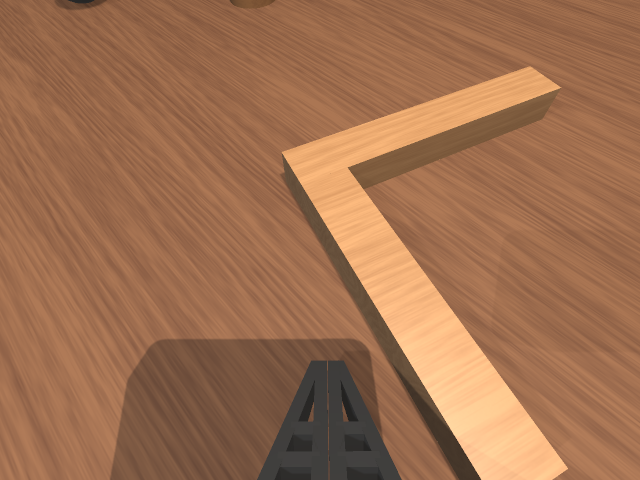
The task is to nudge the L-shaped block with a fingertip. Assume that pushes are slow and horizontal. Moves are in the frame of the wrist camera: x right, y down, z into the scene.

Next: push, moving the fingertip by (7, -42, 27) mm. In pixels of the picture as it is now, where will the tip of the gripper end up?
(345, 226)

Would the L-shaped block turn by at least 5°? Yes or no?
No

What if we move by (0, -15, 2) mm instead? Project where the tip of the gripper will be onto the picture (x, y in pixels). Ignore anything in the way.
(327, 313)
